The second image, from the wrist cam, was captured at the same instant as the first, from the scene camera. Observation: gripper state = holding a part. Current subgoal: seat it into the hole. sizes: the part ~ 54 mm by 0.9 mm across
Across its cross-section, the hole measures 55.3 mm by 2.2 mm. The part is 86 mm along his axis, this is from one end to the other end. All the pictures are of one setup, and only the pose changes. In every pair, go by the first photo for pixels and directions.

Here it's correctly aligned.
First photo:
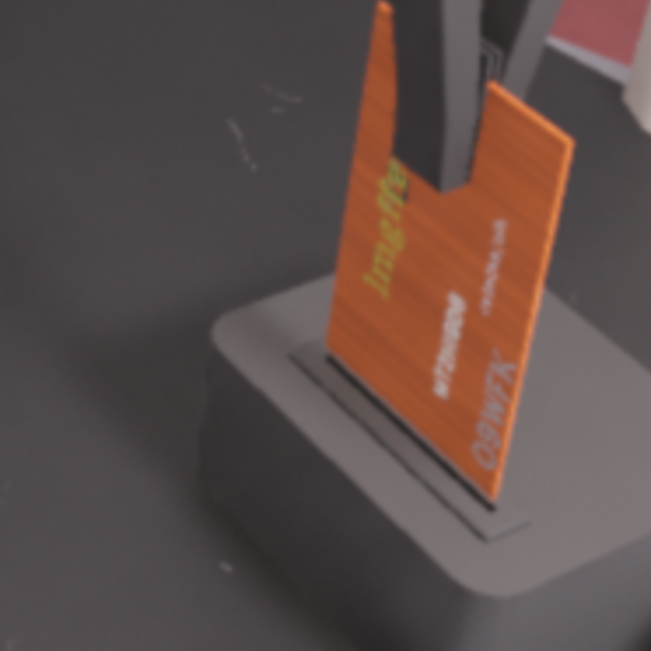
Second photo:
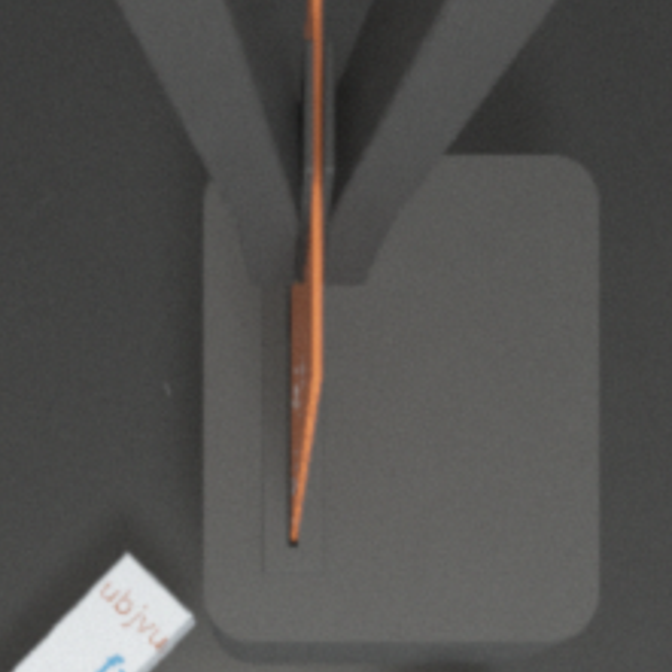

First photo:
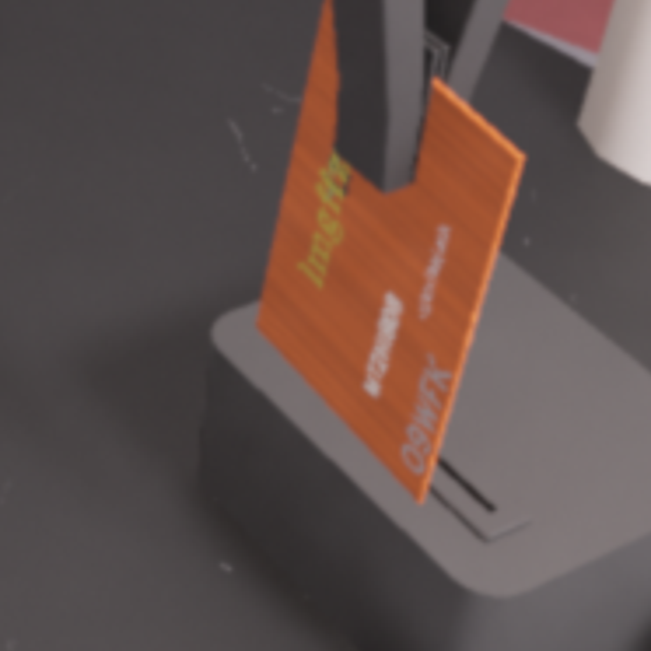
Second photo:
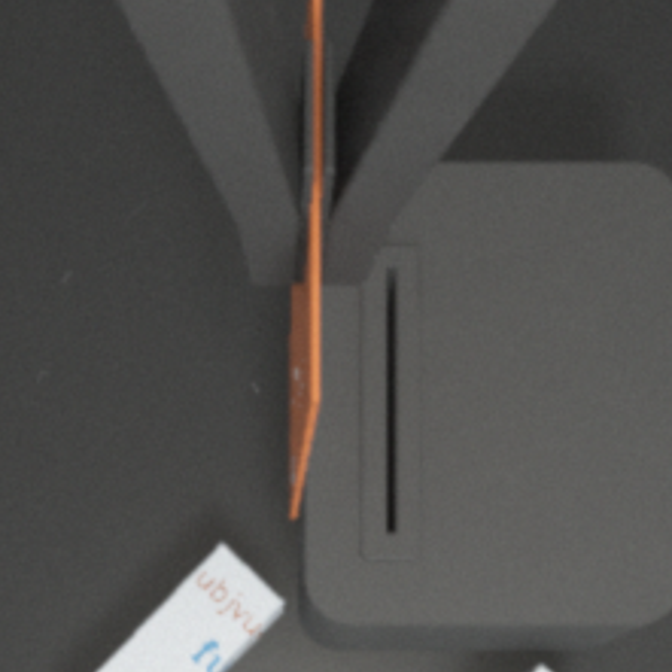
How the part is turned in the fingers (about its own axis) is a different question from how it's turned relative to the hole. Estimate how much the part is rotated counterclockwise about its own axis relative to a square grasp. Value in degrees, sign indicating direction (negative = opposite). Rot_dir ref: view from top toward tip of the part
0

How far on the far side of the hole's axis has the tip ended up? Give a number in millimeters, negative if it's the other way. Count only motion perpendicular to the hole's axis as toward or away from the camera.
-15.0

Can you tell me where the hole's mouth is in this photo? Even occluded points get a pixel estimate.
(405, 429)

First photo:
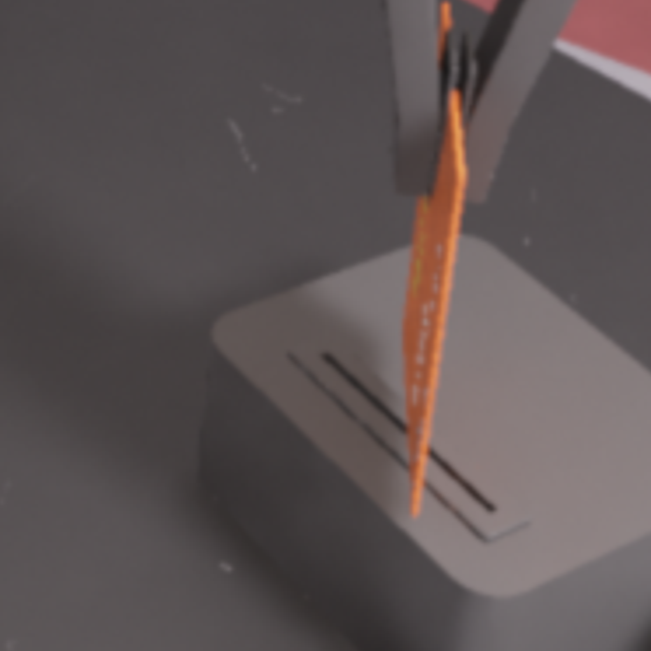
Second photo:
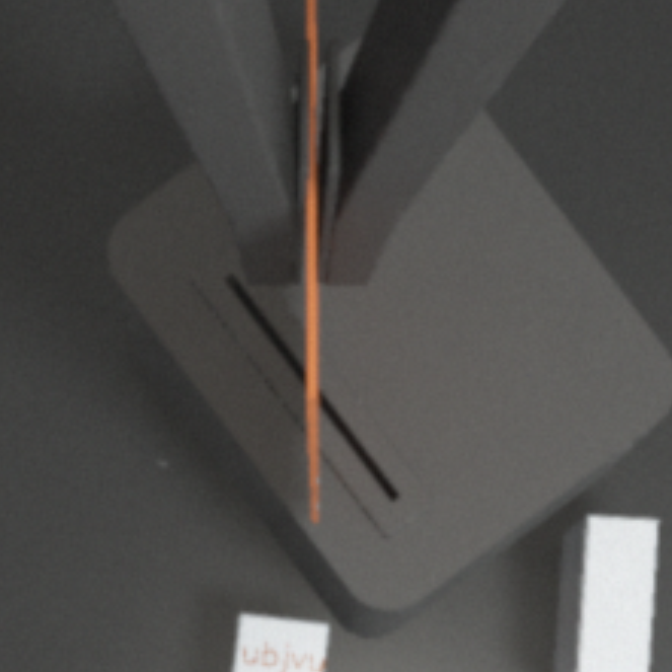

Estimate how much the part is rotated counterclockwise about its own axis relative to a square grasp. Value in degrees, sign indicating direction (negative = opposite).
0

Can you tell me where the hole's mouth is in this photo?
(405, 429)

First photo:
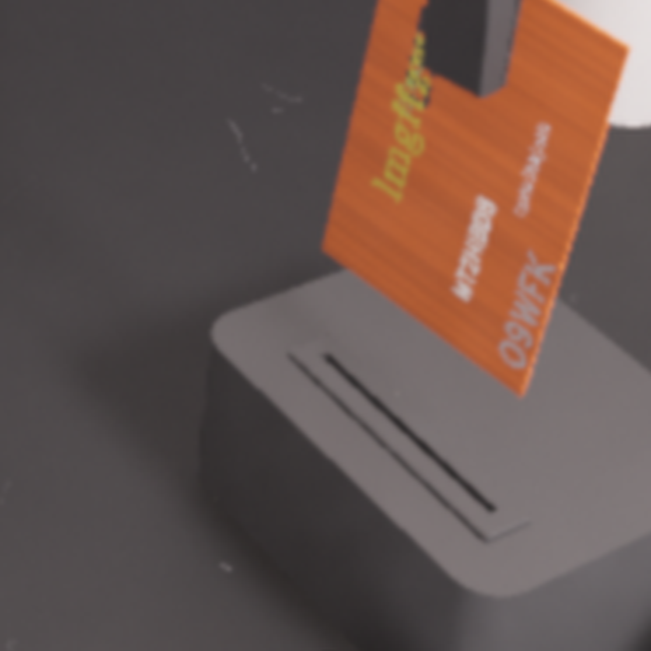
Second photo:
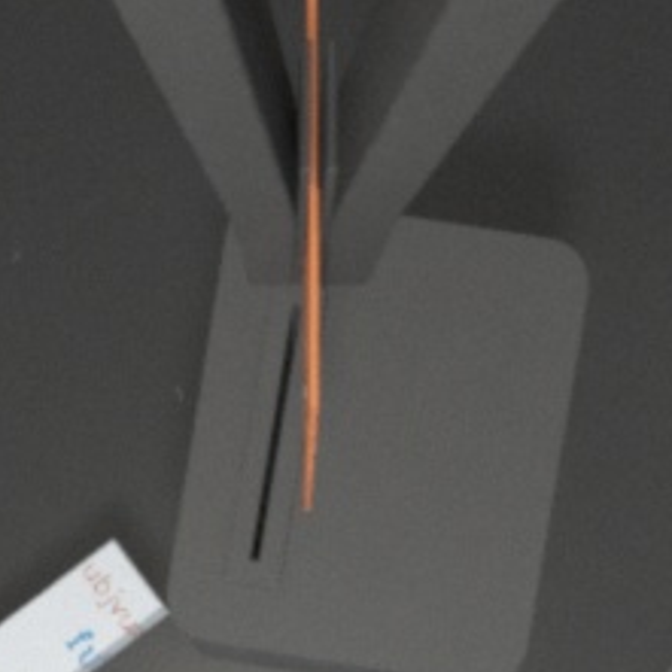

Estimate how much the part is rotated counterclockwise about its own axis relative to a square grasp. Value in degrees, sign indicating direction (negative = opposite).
0

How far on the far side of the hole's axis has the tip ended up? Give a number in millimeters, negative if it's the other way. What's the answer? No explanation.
8.2

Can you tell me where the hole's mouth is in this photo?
(405, 429)

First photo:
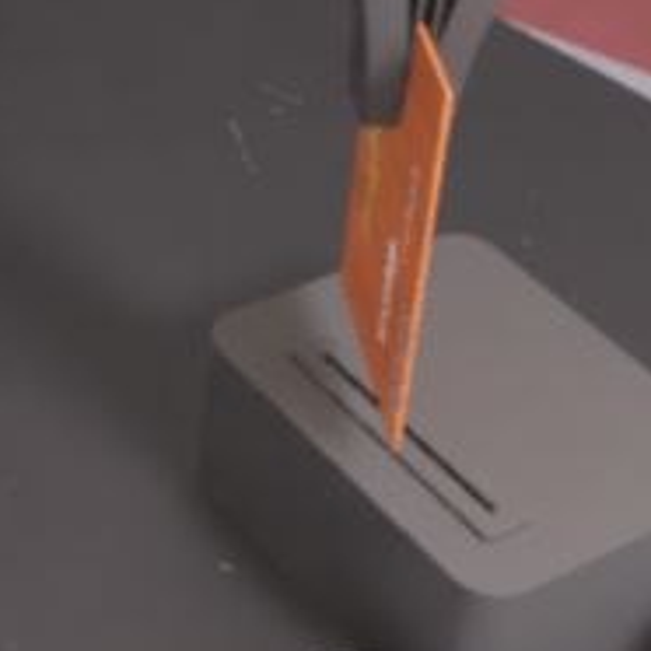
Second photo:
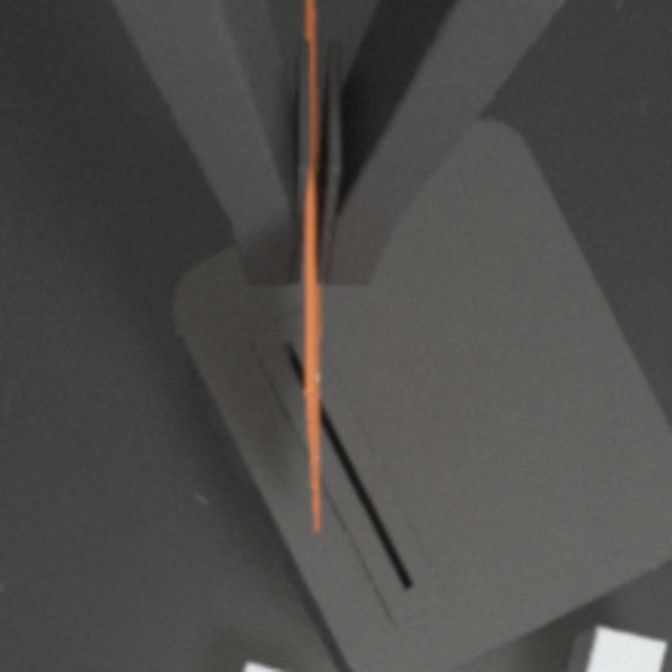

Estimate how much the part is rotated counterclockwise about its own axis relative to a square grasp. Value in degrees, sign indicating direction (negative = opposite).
0

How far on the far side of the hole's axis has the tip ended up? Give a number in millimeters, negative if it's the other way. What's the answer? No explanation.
10.0

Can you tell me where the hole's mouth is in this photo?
(405, 429)
